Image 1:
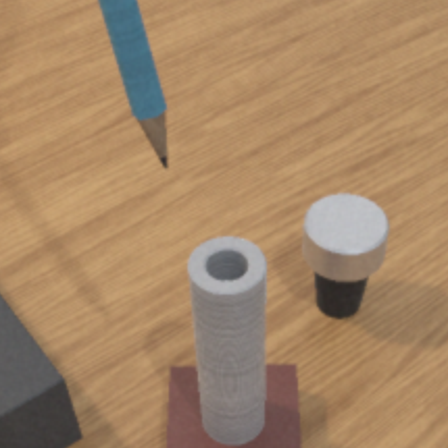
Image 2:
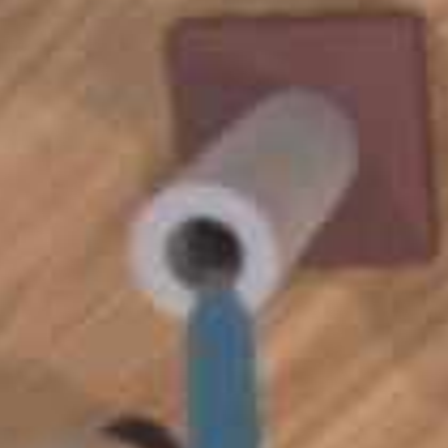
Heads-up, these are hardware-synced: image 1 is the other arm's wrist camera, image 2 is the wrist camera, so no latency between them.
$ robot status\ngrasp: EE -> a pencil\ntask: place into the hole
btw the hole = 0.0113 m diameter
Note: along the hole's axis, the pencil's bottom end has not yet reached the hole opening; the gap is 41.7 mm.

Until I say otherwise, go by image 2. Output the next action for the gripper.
Tilt the pencil's back end 12° left and 12° up in the image, pivoting on its leading end. Move the pencil 12 mm left and 10 mm down in the image. Then guide it straight in.
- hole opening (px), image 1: [227, 263]
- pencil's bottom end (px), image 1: [166, 168]
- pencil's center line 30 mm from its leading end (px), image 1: [130, 45]
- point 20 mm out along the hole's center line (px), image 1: [224, 208]
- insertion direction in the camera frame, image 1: [0.00, 0.66, 0.75]
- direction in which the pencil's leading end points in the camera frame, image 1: [0.20, 0.79, 0.58]
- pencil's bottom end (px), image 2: [218, 264]
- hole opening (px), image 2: [203, 256]
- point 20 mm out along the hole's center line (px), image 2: [169, 295]
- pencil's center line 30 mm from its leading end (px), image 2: [220, 390]
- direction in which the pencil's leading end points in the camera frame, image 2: [-0.19, -0.54, 0.82]
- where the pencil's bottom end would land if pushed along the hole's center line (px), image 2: [283, 188]
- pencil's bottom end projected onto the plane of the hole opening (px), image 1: [179, 291]

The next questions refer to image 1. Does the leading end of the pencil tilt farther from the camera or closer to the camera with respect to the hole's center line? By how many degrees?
closer, 13°

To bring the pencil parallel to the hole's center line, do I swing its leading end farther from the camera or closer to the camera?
farther
